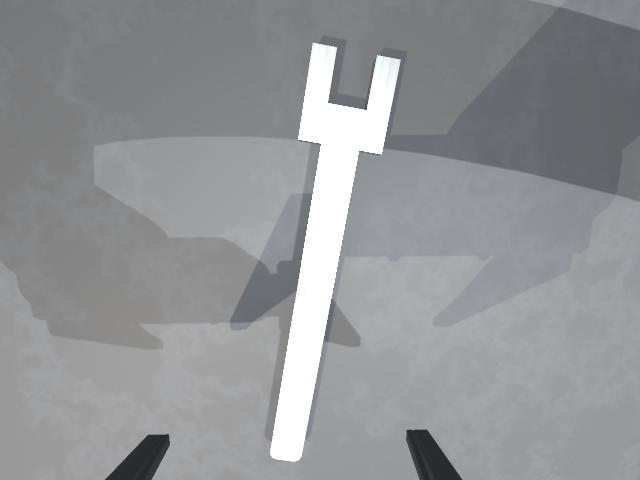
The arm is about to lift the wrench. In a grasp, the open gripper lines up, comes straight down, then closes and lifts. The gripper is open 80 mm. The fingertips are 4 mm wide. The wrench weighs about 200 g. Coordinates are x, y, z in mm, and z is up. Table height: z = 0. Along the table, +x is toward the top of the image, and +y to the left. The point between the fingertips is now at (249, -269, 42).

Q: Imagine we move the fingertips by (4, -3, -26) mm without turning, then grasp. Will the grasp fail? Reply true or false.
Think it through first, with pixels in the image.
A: Open fingertips: (203, 379) and (396, 376)
Their height above the table: 16 mm
Way in: clear.
Between the pads: nothing. They close 7 mm short of it.
Answer: true
